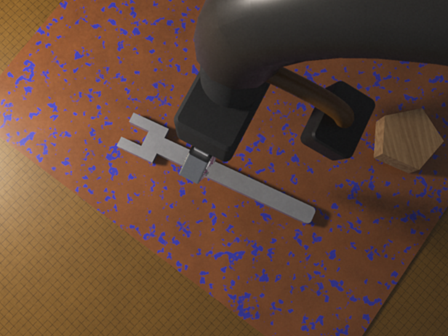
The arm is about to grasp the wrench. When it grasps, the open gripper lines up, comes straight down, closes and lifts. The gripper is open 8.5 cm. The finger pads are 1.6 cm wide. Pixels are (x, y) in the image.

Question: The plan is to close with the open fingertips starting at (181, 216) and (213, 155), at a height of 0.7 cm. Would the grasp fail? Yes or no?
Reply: No
